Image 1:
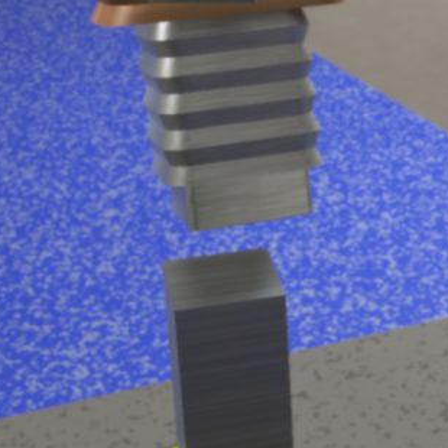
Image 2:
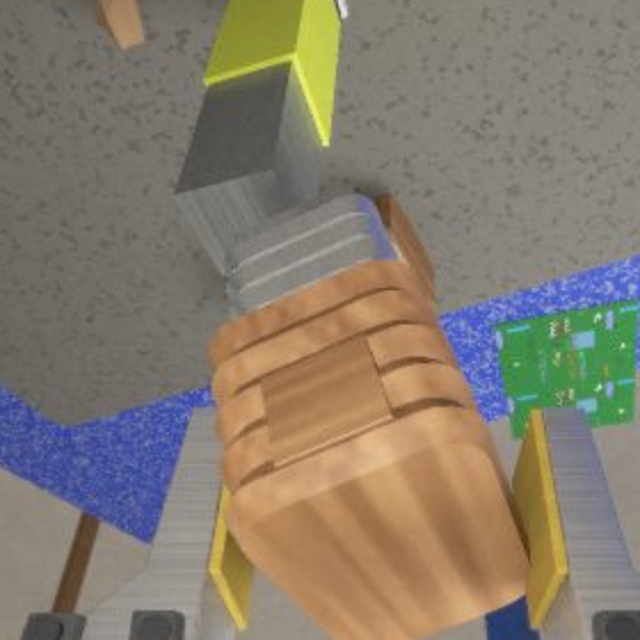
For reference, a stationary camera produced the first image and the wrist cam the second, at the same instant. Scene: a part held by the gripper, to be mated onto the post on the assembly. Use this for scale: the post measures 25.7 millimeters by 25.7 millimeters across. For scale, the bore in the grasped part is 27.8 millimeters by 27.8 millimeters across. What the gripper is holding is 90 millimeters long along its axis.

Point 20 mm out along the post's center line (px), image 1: [217, 202]
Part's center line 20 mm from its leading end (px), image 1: [232, 133]
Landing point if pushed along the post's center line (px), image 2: [317, 236]
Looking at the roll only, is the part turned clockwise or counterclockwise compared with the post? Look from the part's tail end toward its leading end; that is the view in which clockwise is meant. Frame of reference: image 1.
Counterclockwise
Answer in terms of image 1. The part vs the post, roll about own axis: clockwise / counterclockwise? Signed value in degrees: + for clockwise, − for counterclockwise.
-3
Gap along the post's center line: 9 mm
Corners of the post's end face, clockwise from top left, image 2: [173, 195], [272, 169], [311, 255], [221, 276]
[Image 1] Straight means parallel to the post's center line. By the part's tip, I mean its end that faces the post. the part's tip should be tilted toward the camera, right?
no
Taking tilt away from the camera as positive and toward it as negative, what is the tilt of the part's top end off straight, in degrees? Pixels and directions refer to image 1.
+14°
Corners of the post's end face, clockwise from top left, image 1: [161, 261], [266, 247], [285, 294], [174, 311]
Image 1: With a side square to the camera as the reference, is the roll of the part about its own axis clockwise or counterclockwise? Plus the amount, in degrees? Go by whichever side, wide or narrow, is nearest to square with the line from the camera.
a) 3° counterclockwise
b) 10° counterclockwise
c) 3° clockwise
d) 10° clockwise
b
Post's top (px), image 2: [245, 226]
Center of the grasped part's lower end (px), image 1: [241, 212]
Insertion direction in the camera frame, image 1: [-0.02, 0.92, 0.38]
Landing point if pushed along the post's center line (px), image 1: [243, 243]
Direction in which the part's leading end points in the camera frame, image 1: [0.08, 0.98, 0.17]
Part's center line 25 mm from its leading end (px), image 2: [333, 320]
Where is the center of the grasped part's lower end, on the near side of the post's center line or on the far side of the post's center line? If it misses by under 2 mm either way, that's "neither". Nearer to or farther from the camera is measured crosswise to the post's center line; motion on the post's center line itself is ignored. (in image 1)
Far side
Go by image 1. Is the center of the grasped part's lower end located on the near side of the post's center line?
No
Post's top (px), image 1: [222, 277]
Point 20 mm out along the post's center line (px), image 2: [234, 279]
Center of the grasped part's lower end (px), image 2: [315, 258]
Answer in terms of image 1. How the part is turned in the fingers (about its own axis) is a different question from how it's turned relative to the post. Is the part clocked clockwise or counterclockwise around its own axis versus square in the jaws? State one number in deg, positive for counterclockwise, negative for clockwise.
19
